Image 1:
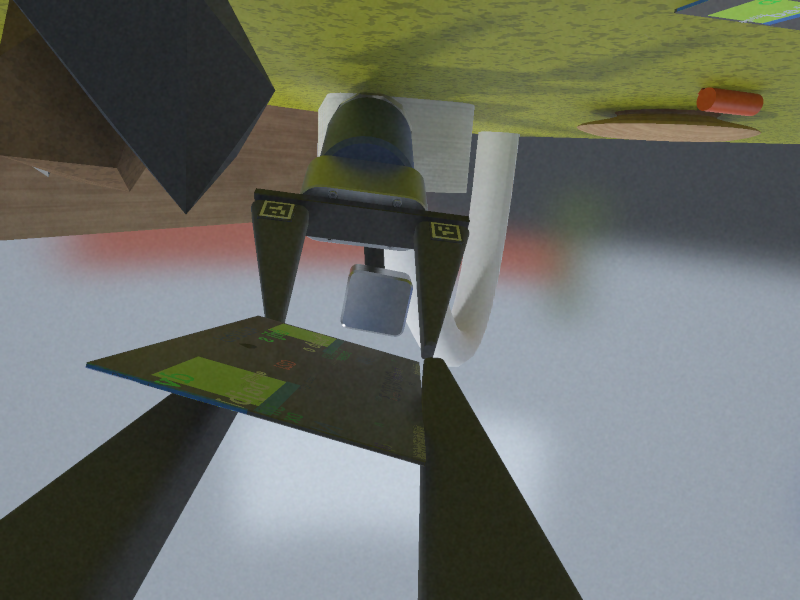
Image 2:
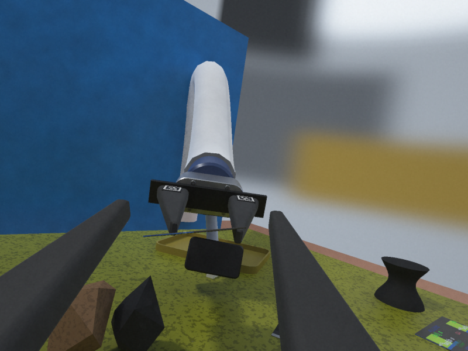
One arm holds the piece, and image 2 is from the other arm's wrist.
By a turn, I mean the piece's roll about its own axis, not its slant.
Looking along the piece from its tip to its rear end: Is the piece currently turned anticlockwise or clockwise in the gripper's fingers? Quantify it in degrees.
Anticlockwise, 12.0°
